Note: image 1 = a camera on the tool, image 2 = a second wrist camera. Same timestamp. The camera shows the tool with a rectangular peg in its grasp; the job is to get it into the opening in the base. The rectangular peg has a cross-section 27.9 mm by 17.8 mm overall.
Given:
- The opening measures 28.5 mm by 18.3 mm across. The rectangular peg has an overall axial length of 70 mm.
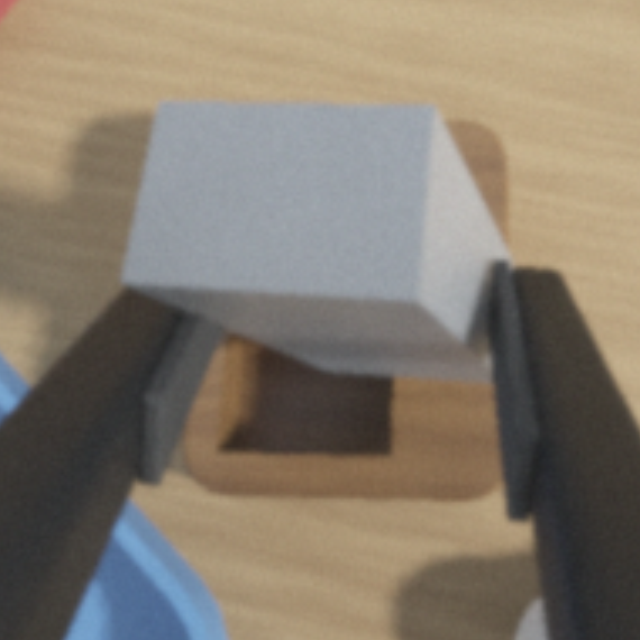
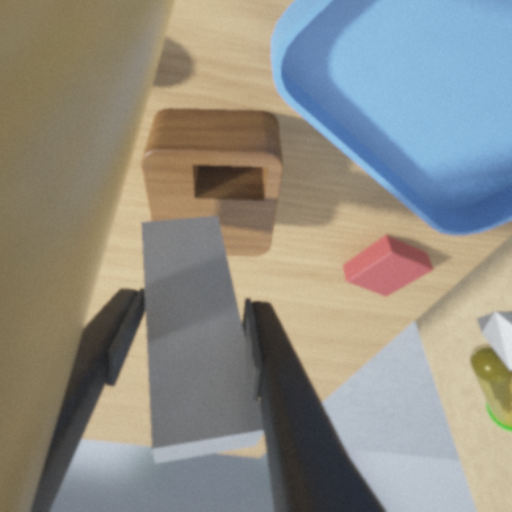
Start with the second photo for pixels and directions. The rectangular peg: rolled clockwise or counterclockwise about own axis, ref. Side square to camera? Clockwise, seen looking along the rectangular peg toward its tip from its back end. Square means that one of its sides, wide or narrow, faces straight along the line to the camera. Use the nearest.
Clockwise

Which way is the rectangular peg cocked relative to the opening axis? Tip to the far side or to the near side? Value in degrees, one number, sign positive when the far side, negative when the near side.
-0.3

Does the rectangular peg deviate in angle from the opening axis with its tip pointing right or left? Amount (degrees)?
Left, 12.5°

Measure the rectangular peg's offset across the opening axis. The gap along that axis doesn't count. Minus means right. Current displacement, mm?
17.2 mm

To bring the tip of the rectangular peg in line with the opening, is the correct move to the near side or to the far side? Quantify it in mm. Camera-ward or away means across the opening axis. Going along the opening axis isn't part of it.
Near side, 12.0 mm

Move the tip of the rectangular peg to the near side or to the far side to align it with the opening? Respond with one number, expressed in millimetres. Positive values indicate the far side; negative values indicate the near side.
-12.0

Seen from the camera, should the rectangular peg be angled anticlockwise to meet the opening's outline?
Yes

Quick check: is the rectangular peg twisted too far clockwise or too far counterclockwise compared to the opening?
clockwise
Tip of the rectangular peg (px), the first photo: x=421, y=316
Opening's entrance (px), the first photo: x=307, y=394
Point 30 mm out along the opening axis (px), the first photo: x=291, y=379
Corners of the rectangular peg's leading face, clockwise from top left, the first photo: x=340, y=254, x=514, y=263, x=508, y=385, x=327, y=370
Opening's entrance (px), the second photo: x=229, y=183
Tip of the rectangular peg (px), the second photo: x=180, y=233
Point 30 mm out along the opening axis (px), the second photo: x=227, y=245
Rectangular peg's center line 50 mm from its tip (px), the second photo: x=197, y=367
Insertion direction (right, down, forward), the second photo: [0.06, -0.72, 0.70]
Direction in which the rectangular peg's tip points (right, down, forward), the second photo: [-0.16, -0.72, 0.67]
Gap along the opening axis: 17.7 mm
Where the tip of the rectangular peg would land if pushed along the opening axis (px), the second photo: x=185, y=200
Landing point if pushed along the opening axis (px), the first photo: x=418, y=330

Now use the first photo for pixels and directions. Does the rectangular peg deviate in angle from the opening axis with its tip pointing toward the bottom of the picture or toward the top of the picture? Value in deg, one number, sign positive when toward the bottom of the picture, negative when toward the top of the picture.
1.6

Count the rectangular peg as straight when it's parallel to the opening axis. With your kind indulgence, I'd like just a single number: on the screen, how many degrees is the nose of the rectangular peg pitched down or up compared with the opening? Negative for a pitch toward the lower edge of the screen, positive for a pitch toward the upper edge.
-1.6°

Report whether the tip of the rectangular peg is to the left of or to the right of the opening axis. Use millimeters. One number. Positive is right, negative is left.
18.4

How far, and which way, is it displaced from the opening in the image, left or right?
18.4 mm right
